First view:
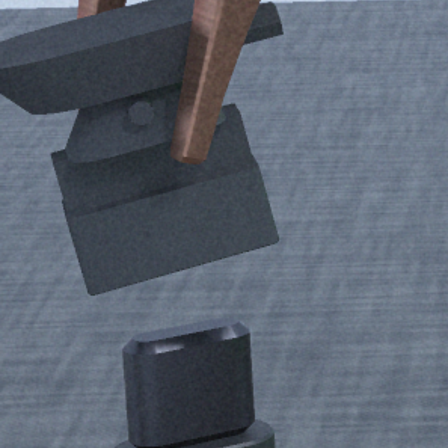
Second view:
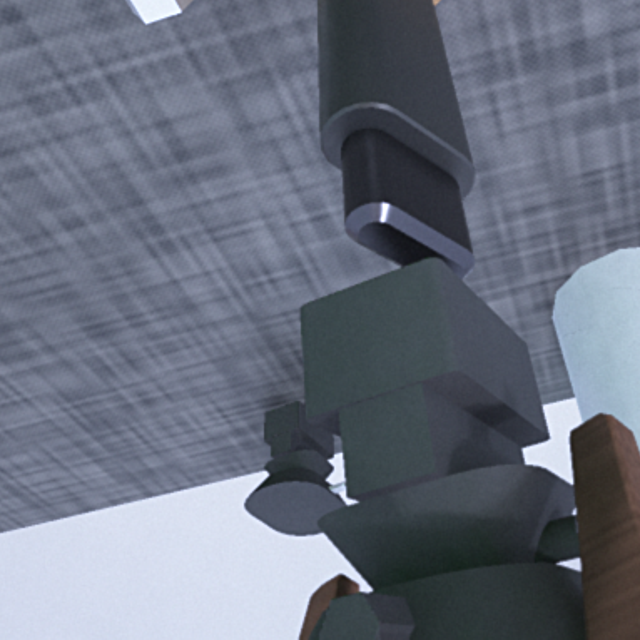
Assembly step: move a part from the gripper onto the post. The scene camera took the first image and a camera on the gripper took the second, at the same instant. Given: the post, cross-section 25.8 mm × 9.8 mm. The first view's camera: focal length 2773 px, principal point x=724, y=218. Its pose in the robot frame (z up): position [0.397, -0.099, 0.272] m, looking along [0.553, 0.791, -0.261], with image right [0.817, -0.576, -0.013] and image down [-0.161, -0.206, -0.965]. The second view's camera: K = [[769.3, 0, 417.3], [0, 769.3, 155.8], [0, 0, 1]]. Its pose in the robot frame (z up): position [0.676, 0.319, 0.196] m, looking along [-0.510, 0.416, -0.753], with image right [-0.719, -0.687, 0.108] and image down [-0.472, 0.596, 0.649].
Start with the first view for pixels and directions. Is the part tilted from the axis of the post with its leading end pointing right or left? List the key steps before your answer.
Leading end at x=181, y=258
30 mm back along its center line: x=138, y=109
If it were straight, that would be at x=170, y=105
The difference has a component of 32.7 px left
At about 5.39 px/mm, that's 32.7 / 5.39 = 6.1 mm
Its rear end leans asin(6.1 / 30) = 12° that way, so its leading end points right
Answer: Right
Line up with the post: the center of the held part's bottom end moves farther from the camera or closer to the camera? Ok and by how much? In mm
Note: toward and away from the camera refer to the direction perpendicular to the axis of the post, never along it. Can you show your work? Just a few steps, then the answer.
The first view: leading end at x=181, y=258, post at x=185, y=329
The second view: leading end at x=423, y=327, post at x=413, y=255
Let g be the gap along the axis, d the offset away from the first view's camera, and s the offset to the right in the first view
s ≈ 0.0 mm
In the first view it looks 13.7 mm out along the axis: 0.96 g + 0.29 d = 13.7
In the second view it looks 0.0 mm across the axis (right is positive): -0.95 d - 0.3 s = 0.0
Solving: g = 14.3 mm, d = 0.0 mm
Answer: 0.0 mm
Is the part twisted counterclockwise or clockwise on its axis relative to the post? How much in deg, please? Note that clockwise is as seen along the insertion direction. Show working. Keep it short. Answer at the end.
Across its leading end, its midline runs from x=86, y=285 to x=274, y=231
Matched to the post, that would run from x=93, y=290 to x=265, y=226
So it's rolled about 19° clockwise
Answer: Clockwise, 19°
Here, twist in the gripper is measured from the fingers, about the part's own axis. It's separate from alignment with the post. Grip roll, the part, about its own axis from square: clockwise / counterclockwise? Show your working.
Across its leading end, its midline runs from x=86, y=285 to x=274, y=231
Square in the fingers, that would run from x=92, y=290 to x=266, y=226
So it's rolled about 18° clockwise
Answer: Clockwise
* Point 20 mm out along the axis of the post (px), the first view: x=179, y=229
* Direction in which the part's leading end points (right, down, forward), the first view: [0.22, 0.94, 0.26]
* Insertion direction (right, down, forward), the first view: [0.01, 0.97, 0.26]
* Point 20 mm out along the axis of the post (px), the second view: x=428, y=359
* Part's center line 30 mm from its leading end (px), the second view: x=460, y=548
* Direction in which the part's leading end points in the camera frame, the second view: [-0.15, -0.78, 0.60]
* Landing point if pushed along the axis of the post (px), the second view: x=413, y=255
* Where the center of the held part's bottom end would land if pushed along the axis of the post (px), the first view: x=185, y=329
